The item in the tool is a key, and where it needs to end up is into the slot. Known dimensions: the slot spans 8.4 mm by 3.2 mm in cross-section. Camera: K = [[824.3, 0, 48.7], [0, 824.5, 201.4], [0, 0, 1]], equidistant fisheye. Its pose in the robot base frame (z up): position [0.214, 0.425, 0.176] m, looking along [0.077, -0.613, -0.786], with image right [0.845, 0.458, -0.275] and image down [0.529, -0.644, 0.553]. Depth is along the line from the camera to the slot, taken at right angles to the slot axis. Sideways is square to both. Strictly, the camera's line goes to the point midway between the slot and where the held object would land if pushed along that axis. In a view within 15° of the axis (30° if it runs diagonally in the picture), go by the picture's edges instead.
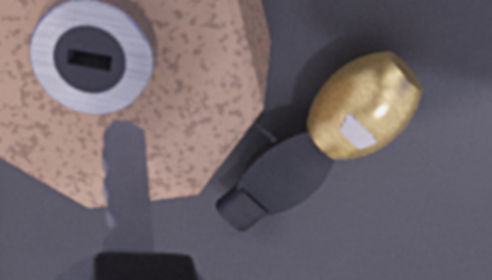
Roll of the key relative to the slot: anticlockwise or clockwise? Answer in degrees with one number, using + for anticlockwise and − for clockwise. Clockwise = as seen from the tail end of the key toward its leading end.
5.8
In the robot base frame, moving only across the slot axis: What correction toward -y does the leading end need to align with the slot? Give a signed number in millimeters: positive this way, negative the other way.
-2.3
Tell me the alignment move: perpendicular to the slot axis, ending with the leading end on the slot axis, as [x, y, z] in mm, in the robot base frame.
[-10.8, 2.3, 0.0]
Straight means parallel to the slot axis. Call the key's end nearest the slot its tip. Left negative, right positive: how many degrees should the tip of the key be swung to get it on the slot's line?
15.8°
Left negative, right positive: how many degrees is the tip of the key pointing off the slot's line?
-15.8°
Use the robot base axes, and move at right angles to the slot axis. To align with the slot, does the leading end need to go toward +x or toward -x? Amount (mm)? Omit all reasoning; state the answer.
-x, 10.8 mm
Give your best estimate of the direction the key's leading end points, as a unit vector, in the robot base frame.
[-0.28, 0.01, -0.96]
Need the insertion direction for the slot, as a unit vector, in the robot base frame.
[0.00, 0.00, -1.00]
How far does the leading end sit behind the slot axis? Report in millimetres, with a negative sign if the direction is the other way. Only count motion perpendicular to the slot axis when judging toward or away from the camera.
3.6
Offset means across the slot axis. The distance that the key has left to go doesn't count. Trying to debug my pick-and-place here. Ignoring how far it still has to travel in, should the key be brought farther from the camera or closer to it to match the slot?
Closer
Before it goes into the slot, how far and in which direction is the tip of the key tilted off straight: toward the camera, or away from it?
2.6° toward the camera
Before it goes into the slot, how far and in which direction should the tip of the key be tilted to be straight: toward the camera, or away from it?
2.6° away from the camera
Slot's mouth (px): (89,59)
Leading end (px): (121,126)
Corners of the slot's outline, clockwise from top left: (67,48), (112,56), (110,71), (66,63)
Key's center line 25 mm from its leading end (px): (126,227)
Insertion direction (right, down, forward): [0.27, -0.55, 0.79]
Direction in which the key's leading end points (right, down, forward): [0.04, -0.68, 0.73]
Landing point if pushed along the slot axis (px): (132,100)
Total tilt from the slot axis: 16.0°
